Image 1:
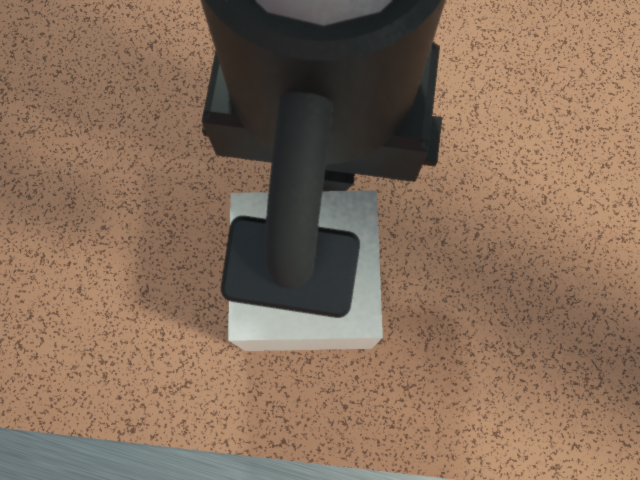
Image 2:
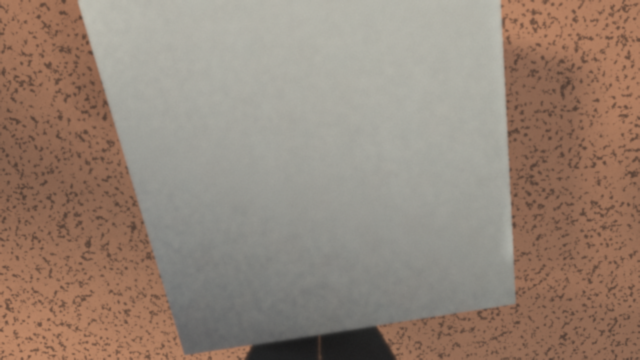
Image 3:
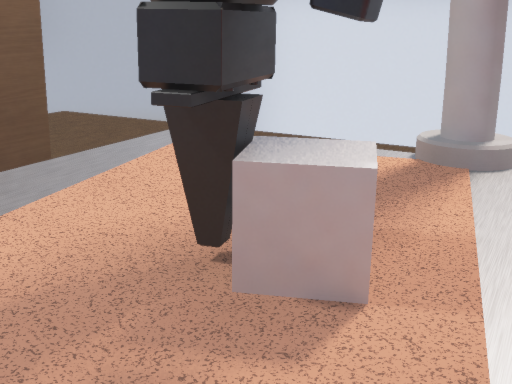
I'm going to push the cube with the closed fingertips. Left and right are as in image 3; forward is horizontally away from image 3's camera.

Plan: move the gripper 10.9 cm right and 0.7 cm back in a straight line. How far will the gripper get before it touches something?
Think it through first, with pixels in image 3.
Path of the gripper's tip: (213, 243) to (426, 251)
Height above the table: 0.8 cm to 0.8 cm
After 0.1 cm, a finger hits the cube at (250, 144).
Answer: About 0.1 cm
